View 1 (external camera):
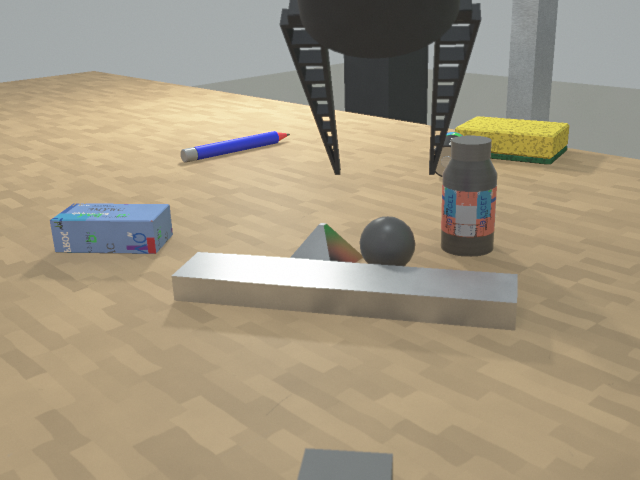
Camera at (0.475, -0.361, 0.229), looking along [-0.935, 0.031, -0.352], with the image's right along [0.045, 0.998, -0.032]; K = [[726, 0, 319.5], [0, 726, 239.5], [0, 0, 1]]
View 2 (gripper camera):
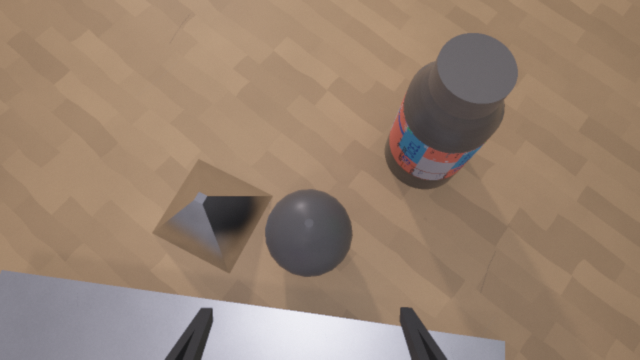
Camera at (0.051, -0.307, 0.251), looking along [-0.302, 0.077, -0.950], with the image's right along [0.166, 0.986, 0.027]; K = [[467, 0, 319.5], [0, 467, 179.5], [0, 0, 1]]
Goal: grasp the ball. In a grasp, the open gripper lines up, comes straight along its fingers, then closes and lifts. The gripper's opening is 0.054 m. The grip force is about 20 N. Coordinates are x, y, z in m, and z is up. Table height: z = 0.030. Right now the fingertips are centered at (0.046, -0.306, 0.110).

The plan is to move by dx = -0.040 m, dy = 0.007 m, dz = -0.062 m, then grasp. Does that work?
Yes.

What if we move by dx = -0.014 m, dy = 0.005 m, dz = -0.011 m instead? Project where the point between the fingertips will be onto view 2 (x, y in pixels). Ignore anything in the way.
(315, 268)

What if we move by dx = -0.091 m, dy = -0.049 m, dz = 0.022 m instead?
(95, 23)

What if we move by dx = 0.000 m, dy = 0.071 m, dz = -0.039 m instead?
(492, 285)
